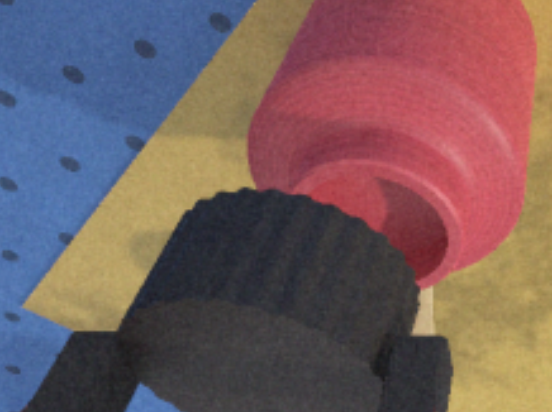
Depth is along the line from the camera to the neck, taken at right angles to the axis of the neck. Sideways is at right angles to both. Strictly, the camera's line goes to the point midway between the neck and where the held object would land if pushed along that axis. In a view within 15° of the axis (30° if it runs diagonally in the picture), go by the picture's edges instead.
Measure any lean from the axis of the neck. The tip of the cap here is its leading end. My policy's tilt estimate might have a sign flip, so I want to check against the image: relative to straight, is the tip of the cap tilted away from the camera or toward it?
The tip is tilted toward the camera.

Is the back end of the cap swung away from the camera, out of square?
Yes

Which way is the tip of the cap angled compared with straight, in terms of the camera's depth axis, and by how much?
Toward the camera, 7.0°

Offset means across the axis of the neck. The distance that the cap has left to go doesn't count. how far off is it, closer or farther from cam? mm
closer, 9.0 mm

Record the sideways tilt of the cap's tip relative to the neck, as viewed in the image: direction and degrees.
Right, 2.5°

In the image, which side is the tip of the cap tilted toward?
Right

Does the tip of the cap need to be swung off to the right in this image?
No.

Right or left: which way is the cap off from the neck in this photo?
It's off to the left.

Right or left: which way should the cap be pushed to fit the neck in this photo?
It should be pushed to the right.
